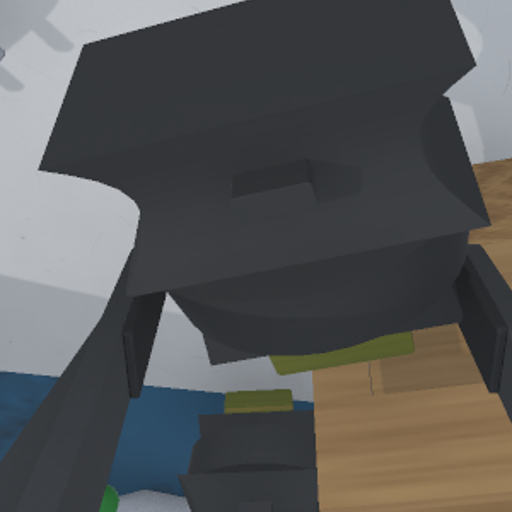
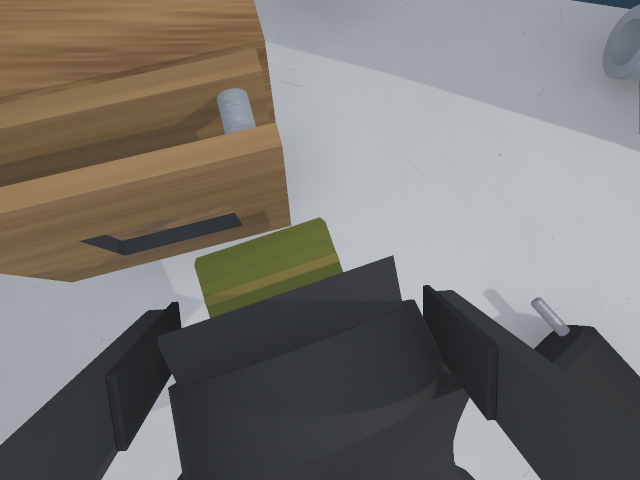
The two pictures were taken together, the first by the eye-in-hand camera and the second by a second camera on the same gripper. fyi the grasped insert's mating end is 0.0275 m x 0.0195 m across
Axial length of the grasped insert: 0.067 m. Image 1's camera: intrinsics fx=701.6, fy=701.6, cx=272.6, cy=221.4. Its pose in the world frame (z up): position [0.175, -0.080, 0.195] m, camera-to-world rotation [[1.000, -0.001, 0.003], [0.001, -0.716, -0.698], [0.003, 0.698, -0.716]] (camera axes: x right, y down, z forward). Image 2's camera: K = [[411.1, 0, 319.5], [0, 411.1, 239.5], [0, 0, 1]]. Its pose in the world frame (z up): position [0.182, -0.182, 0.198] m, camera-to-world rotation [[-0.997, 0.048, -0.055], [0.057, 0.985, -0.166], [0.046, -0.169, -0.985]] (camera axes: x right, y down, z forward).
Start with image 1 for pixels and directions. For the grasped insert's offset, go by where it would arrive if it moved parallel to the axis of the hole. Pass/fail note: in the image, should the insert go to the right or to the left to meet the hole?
To the right
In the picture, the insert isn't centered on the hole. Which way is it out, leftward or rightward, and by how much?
Leftward, 18 mm
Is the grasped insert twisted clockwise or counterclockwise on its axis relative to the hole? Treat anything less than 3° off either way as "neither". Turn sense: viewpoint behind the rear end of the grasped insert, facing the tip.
neither
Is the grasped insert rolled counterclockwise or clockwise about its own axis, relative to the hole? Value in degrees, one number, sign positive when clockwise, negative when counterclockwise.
0
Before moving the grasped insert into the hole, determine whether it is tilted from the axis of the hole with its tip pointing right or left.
right
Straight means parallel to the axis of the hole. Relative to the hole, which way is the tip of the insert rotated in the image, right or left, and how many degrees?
Right, 4 degrees
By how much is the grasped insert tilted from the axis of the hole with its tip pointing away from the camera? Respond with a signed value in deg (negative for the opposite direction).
0
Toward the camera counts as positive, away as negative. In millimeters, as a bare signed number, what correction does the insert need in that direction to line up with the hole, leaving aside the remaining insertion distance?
2
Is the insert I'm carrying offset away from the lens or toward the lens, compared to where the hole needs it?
It's offset away from the lens.
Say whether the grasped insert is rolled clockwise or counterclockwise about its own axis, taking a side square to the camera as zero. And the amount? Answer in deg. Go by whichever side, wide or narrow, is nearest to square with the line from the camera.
11° clockwise
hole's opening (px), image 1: x=436, y=343
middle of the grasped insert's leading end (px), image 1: x=342, y=327
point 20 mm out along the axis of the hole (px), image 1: x=430, y=282
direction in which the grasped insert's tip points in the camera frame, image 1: [0.27, 0.69, 0.67]
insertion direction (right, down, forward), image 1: [0.21, 0.70, 0.68]
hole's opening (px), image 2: x=171, y=232
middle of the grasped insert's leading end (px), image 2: x=263, y=244
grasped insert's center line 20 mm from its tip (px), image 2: x=291, y=330
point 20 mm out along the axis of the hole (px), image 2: x=191, y=322
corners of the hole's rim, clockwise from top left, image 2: x=79, y=241, x=228, y=203, x=243, y=225, x=125, y=255
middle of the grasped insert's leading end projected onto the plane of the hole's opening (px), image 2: x=255, y=213
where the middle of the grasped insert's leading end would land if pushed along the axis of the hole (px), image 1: x=347, y=347
